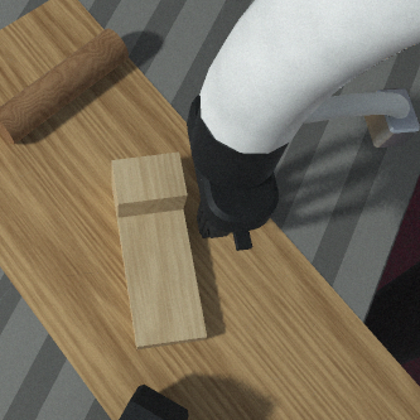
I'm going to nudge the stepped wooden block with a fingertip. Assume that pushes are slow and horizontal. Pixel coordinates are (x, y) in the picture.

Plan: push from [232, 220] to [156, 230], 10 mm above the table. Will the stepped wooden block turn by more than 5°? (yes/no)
no
